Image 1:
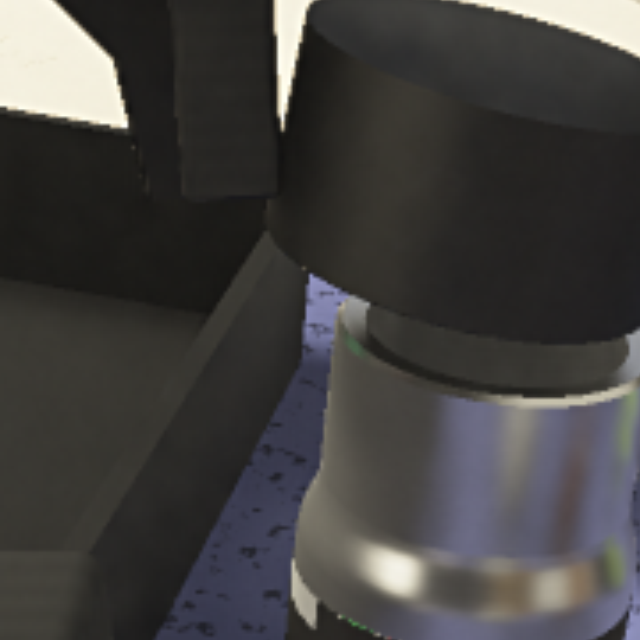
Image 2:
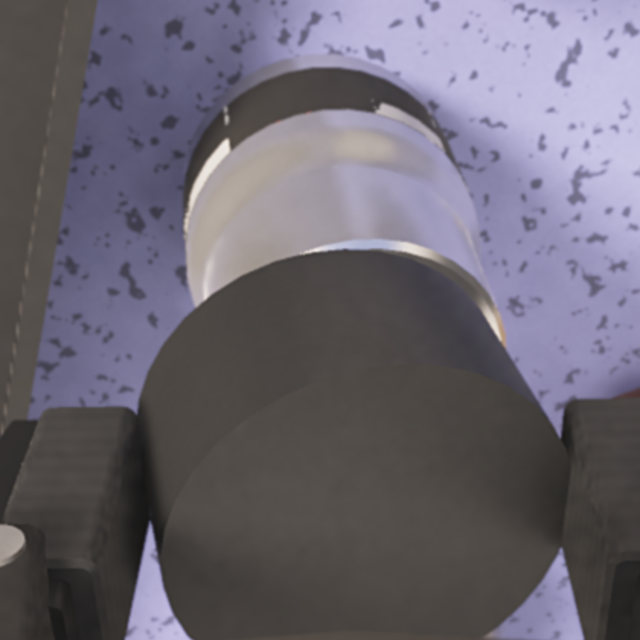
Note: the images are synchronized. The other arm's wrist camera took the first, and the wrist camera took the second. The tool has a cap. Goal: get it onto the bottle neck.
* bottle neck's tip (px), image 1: (497, 330)
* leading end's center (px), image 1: (459, 262)
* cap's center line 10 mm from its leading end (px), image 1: (485, 156)
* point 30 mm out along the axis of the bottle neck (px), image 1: (544, 3)
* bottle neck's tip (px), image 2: (360, 376)
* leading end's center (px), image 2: (323, 416)
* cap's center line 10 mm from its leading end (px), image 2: (348, 480)
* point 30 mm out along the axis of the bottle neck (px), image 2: (408, 588)
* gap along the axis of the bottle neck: 6 mm
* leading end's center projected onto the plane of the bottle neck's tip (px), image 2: (316, 378)
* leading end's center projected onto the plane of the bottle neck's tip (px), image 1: (450, 327)

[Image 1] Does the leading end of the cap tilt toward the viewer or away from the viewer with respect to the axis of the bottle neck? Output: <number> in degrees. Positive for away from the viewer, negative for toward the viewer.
-3

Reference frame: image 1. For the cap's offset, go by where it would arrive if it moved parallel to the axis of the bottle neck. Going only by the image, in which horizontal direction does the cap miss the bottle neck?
Leftward

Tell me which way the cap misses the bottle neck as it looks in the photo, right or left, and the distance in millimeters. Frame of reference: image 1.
Left, 4 millimeters

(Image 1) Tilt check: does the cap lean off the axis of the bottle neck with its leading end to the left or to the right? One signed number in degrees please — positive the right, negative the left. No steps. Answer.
-6

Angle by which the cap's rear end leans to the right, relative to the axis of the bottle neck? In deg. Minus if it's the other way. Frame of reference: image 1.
6

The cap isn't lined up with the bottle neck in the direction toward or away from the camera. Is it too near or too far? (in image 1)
Too near

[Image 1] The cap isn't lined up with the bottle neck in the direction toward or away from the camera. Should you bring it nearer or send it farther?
Farther
